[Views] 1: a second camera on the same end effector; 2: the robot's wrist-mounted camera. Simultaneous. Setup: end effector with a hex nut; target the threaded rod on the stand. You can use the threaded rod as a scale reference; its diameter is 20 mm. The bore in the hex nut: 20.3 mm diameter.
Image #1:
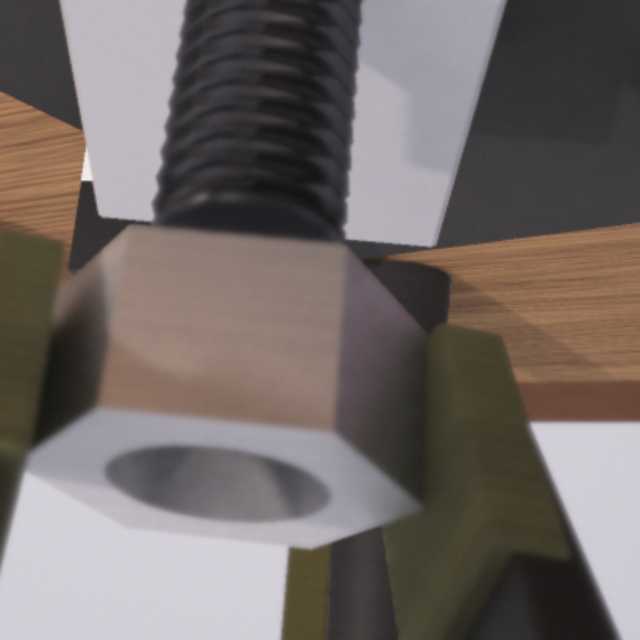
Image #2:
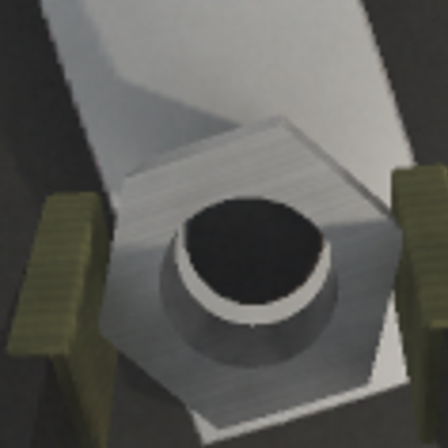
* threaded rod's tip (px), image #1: [245, 249]
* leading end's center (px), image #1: [237, 316]
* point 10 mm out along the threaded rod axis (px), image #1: [235, 340]
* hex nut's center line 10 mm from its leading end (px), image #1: [225, 413]
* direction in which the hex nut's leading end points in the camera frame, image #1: [0.12, -0.86, 0.50]
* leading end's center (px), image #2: [253, 251]
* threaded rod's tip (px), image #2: [254, 239]
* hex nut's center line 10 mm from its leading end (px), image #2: [250, 269]
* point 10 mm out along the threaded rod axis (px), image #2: [251, 255]
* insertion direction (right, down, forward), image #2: [0.05, -0.10, 0.99]
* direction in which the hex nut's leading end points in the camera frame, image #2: [0.05, -0.10, 0.99]
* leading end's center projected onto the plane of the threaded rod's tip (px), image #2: [255, 239]
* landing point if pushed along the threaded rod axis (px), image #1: [244, 249]
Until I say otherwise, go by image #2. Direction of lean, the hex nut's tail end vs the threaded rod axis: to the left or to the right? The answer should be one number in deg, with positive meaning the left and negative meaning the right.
0
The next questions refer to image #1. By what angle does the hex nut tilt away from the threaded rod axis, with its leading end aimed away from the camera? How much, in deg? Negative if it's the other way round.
0
